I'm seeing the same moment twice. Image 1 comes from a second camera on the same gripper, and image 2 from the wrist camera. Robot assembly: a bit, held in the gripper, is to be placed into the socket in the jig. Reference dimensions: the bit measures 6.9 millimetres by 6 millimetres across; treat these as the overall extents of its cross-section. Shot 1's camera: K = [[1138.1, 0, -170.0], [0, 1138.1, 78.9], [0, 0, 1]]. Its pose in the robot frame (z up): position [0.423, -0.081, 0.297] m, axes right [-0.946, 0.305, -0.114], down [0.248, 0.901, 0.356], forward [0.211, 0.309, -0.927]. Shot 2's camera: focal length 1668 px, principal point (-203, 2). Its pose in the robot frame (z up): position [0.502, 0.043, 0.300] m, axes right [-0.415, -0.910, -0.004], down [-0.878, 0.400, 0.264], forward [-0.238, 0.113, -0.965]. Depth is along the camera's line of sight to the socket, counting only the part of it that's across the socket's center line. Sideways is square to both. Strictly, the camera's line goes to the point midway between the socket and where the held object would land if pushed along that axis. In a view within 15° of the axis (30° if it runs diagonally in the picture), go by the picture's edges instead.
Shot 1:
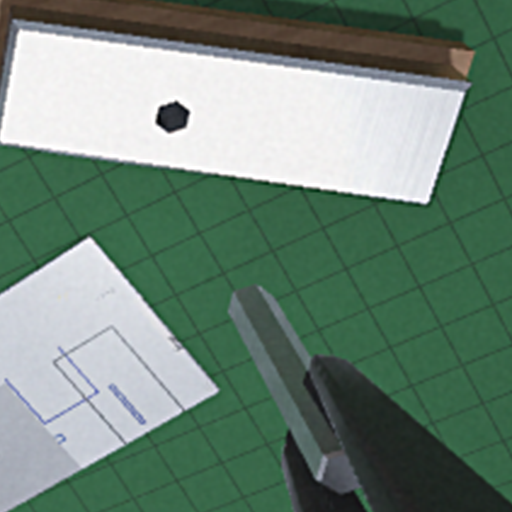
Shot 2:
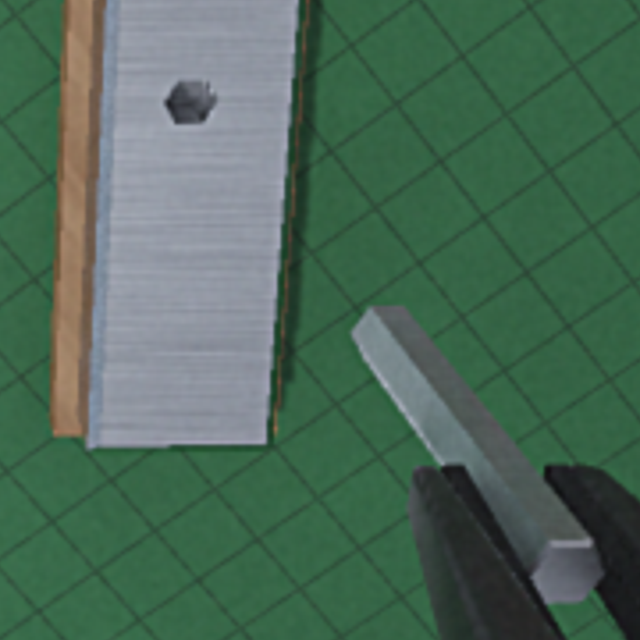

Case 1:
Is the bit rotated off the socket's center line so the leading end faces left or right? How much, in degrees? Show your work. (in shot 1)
Leading end at (249, 302)
30 mm back along its center line: (318, 424)
If it were straight, that would be at (304, 431)
The difference has a component of 16.0 px right
At about 8.35 px/mm, that's 16.0 / 8.35 = 1.9 mm
Its back end leans asin(1.9 / 30) = 4° that way, so its leading end points left
Final answer: Left, 4°

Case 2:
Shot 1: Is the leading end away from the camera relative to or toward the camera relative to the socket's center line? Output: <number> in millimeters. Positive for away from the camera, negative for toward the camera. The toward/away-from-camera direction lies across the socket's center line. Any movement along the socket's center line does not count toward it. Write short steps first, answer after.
Shot 1: leading end at (249, 302), socket at (172, 117)
Shot 2: leading end at (382, 330), socket at (191, 103)
Let g be the gap along the axis, d the offset away from shot 1's camera, and s the offset to the right in shot 1
s ≈ -0.2 mm
In shot 1 it looks 29.7 mm out along the axis: 0.42 g + 0.91 d = 29.7
In shot 2 it looks 2.7 mm across the axis (right is positive): -1.0 d - 0.05 s = 2.7
Solving: g = 76.5 mm, d = -2.7 mm
Final answer: -2.7

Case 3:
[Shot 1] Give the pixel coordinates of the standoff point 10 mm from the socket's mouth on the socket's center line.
(180, 136)

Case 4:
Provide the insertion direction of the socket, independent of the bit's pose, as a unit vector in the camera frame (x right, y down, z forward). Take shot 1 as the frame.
[0.11, -0.36, 0.93]

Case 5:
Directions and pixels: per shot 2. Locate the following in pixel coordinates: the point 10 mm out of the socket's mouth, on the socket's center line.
(207, 125)

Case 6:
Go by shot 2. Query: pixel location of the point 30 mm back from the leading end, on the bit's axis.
(515, 505)

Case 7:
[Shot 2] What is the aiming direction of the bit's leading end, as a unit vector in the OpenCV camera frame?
[-0.04, -0.31, 0.95]

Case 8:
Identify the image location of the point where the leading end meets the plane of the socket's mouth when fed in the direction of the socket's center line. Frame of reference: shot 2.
(206, 92)

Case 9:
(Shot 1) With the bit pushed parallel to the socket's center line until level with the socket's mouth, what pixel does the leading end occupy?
(167, 107)

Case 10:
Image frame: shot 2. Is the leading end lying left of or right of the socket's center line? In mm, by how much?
Right, 2.1 mm
